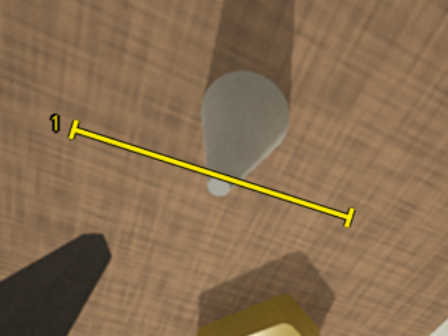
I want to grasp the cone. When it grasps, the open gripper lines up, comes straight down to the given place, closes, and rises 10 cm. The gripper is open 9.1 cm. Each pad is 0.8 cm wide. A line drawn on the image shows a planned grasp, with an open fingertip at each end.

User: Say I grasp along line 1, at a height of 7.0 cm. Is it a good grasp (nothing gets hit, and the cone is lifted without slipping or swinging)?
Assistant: Yes
